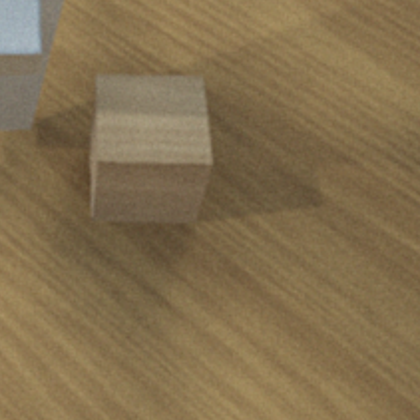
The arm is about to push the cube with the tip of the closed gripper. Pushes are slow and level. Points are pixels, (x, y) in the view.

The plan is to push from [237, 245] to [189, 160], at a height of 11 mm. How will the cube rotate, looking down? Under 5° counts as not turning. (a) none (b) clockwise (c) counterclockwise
c
